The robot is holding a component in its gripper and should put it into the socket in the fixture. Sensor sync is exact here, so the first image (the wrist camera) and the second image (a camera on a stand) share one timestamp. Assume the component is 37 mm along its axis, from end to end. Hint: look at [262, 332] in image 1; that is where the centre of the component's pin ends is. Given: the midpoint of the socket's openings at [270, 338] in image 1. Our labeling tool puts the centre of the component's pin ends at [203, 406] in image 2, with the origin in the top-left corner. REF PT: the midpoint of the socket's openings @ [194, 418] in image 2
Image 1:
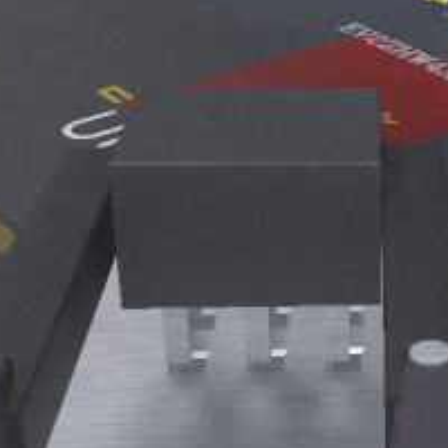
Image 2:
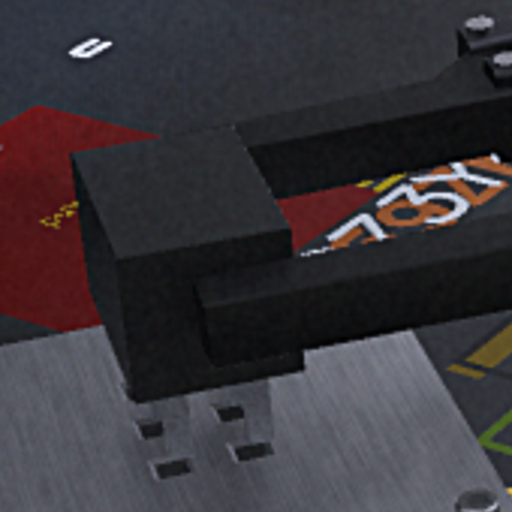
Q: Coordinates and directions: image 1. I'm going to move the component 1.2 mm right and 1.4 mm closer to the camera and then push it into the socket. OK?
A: No. That move goes the wrong way. Move the component 1.2 mm right and 1.4 mm farther from the camera. Then slide it straight in.

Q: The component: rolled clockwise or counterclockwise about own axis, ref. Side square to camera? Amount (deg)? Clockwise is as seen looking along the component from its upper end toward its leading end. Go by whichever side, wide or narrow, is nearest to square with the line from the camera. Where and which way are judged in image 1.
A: Clockwise, 6°
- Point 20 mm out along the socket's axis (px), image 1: [265, 230]
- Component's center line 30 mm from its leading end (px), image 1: [255, 164]
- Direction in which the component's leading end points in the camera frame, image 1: [-0.05, 0.90, 0.43]
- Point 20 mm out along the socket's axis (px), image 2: [178, 303]
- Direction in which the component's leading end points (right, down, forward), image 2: [0.03, 0.87, 0.50]
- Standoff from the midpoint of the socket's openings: 2.4 mm
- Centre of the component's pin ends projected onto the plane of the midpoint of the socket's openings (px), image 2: [205, 419]
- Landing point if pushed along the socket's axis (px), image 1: [263, 344]

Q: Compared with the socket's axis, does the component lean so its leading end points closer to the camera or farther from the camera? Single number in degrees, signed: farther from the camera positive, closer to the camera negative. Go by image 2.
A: -1
